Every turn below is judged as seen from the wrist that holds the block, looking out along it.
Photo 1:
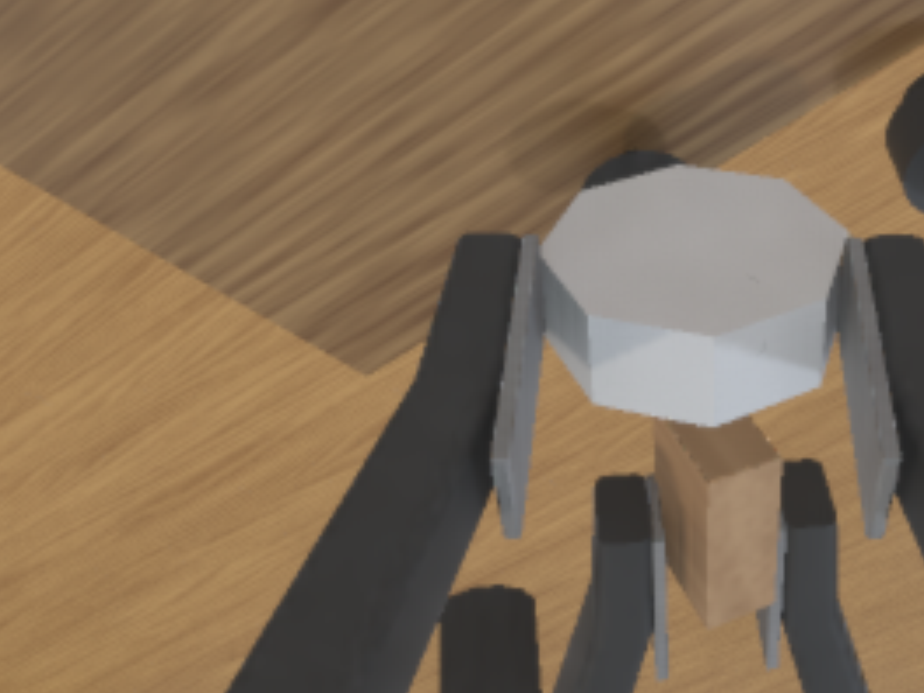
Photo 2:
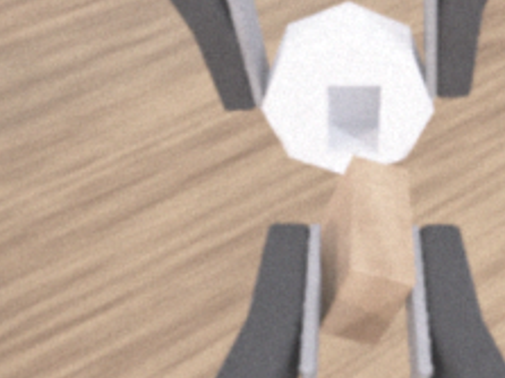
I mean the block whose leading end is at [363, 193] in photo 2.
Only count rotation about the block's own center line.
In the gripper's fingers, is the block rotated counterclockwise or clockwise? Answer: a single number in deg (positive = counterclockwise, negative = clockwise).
-20
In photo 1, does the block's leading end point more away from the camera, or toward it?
toward
